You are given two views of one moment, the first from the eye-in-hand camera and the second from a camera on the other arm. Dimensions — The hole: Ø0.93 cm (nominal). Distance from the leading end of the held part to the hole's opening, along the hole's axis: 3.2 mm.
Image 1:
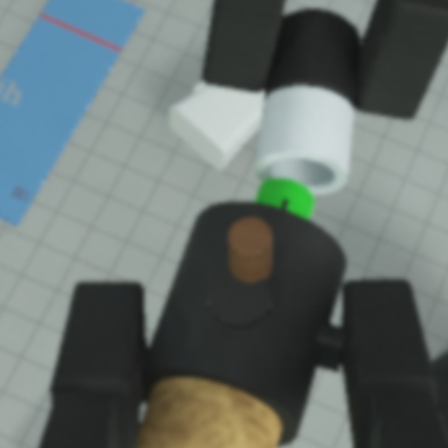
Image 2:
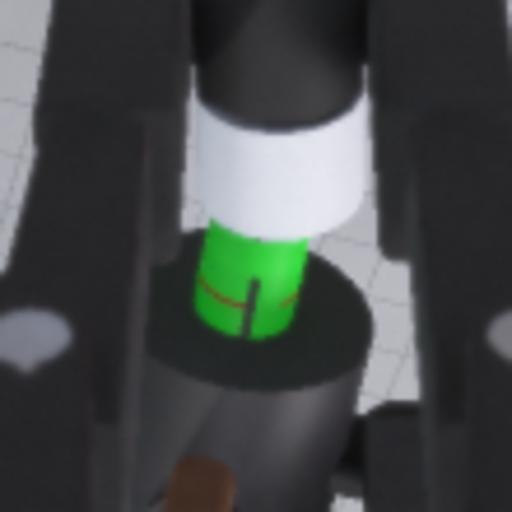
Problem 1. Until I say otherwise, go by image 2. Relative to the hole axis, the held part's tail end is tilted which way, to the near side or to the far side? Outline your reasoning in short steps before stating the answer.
Leading end at (262, 214)
30 mm back along its center line: (203, 498)
If it were straight, that would be at (266, 478)
The difference has a component of 24.1 px to the near side
At about 8.48 px/mm, that's 24.1 / 8.48 = 2.8 mm
Its tail end leans asin(2.8 / 30) = 5° that way, so its leading end points to the far side
Answer: Near side
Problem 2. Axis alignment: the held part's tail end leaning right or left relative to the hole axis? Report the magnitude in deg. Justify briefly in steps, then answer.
Leading end at (262, 214)
30 mm back along its center line: (203, 498)
If it were straight, that would be at (266, 478)
The difference has a component of 62.5 px left
At about 11.48 px/mm, that's 62.5 / 11.48 = 5.4 mm
Its tail end leans asin(5.4 / 30) = 10° that way, so its leading end points right
Answer: Left, 10°
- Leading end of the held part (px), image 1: (287, 193)
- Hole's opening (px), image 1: (300, 174)
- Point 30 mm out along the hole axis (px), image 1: (278, 374)
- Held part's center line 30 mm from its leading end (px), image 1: (226, 379)
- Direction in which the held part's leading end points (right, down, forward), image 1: [0.27, -0.86, 0.44]
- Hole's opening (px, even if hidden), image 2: (281, 186)
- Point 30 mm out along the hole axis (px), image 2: (283, 455)
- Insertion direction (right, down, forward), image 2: [-0.01, -0.81, -0.58]
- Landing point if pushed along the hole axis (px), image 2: (261, 183)
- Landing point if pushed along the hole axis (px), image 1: (289, 173)
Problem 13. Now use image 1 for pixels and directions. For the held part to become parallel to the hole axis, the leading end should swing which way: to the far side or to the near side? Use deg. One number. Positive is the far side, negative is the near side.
-7
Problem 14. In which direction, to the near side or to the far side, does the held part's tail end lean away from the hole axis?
Near side
